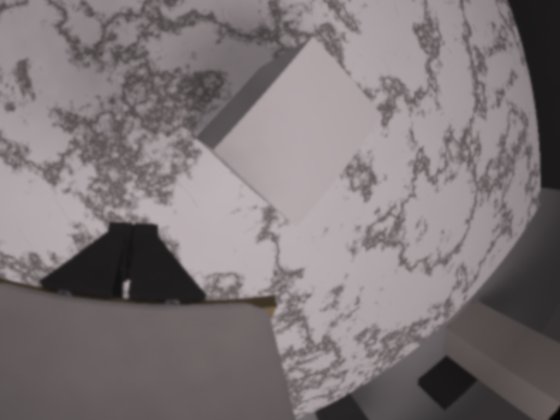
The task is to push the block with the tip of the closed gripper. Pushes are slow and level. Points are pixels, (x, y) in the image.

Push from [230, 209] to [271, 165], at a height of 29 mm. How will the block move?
It slides, and turns counterclockwise by about 25° (seen from above).
